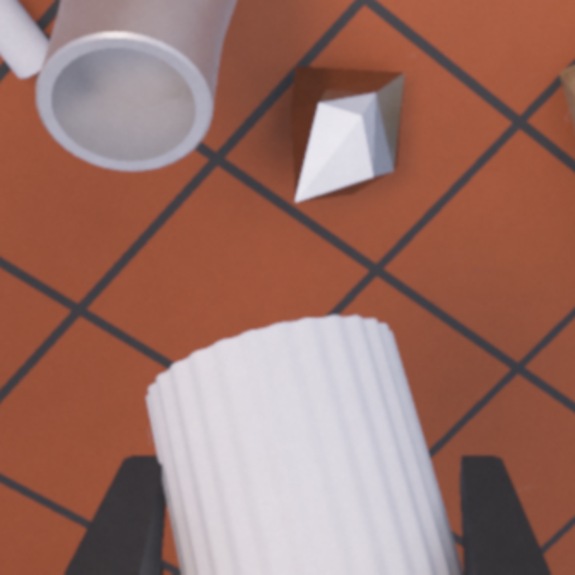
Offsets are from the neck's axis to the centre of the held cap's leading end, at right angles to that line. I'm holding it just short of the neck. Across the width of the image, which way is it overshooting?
To the right.

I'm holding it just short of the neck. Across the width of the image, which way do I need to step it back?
To the left.

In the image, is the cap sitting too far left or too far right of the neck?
Right

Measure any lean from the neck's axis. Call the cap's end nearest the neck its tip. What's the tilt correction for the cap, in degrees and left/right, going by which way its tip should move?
19.2° right

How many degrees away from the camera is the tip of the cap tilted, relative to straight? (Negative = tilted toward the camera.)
-21.0°

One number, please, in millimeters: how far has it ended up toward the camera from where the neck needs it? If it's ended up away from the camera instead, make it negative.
-4.6 mm

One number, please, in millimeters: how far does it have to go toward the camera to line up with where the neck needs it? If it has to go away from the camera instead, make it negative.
+4.6 mm

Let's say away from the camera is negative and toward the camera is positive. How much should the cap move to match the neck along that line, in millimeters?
+4.6 mm
